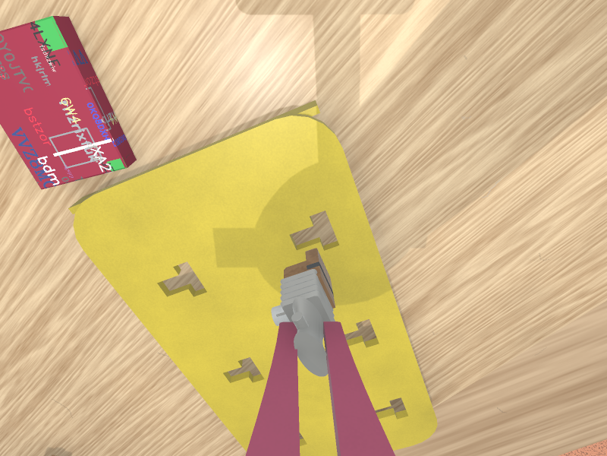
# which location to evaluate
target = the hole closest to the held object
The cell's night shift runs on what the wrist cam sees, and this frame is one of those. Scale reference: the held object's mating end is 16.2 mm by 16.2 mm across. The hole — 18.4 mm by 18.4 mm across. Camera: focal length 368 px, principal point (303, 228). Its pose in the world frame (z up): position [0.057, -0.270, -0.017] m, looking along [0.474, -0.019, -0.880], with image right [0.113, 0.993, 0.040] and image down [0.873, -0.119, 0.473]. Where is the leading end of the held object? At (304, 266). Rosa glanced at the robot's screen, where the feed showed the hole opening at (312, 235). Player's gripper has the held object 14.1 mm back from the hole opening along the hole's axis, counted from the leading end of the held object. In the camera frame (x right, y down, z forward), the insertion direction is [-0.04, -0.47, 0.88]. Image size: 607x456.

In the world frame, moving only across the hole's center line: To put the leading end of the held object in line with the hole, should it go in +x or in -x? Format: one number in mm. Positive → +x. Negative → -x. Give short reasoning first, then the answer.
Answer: Move right ≈ 4.5 mm, along [0.02, 1.00, 0.00]
Move away from the camera ≈ -6.2 mm, along [1.00, -0.02, 0.00]
x: 4.5 × 0.02 + -6.2 × 1.0 = -6.1 mm
Final answer: -6.1
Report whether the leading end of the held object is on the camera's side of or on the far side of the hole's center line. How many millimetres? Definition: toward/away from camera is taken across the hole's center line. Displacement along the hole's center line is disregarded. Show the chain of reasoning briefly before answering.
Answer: Tip at (304, 266), hole at (312, 235)
Gap along the axis ≈ 14.1 mm
Pushed straight in, it lands at (303, 248)
Its miss has a component of 12.3 px away from the camera
Scale that way ≈ 1.97 px/mm
Offset = 12.3 / 1.97 = 6.2 mm
Final answer: Far side, 6.2 mm
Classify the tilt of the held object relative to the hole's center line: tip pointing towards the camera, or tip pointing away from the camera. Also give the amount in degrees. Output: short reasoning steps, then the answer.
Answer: If it were straight, the held object would be seen about 34° from end-on
It's seen about 38° from end-on
Its tail end leans 38 - 34 = 4° away from the camera, so its tip points towards the camera
Final answer: Towards, 4°
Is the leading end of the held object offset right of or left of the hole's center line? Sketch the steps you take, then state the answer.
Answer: Tip at (304, 266), hole at (312, 235)
Gap along the axis ≈ 14.1 mm
Pushed straight in, it lands at (303, 248)
Its miss has a component of 10.4 px left
Scale that way ≈ 2.28 px/mm
Offset = 10.4 / 2.28 = 4.6 mm
Final answer: Left
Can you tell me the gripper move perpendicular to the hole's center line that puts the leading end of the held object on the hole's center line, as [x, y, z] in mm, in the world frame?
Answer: [-6.1, 4.7, 0.0]
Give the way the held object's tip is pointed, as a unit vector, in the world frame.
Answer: [-0.07, 0.00, -1.00]
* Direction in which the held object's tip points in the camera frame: [-0.05, -0.53, 0.85]
